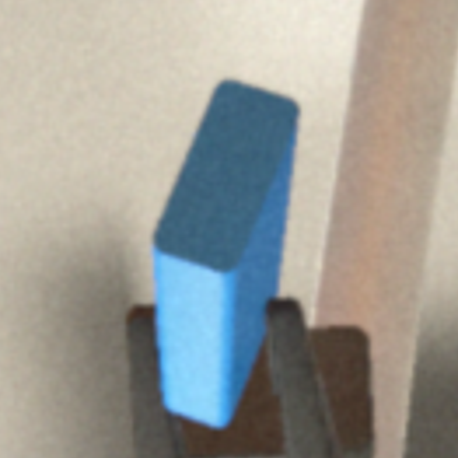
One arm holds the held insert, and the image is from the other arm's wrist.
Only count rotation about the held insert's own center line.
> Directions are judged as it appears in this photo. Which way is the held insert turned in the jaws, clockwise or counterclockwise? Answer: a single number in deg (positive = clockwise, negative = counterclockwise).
20
